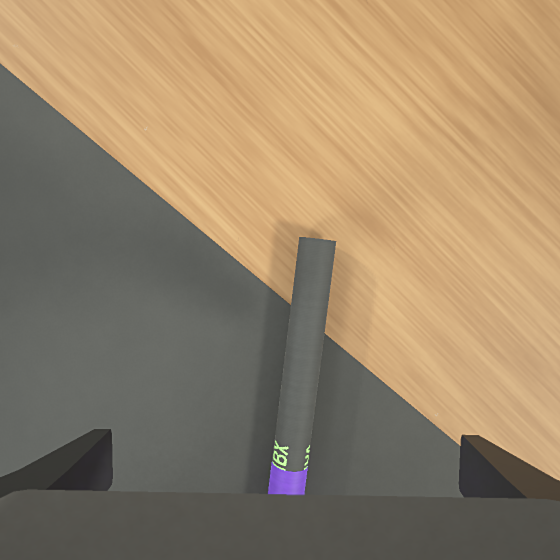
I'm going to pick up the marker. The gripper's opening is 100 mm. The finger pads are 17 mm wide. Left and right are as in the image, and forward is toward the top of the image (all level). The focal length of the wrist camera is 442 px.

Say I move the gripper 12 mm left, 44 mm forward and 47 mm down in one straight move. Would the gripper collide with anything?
No.

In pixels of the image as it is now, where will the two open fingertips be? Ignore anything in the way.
(126, 289) and (384, 292)

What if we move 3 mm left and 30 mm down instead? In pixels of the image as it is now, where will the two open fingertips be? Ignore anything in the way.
(138, 415) and (419, 420)

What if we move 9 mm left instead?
(79, 455) and (426, 461)

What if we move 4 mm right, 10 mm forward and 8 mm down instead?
(134, 412) and (462, 417)

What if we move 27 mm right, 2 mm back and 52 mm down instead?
(229, 400) and (476, 403)

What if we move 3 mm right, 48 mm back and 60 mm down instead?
(177, 497) and (409, 501)

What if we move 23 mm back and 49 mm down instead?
(161, 452) and (409, 457)
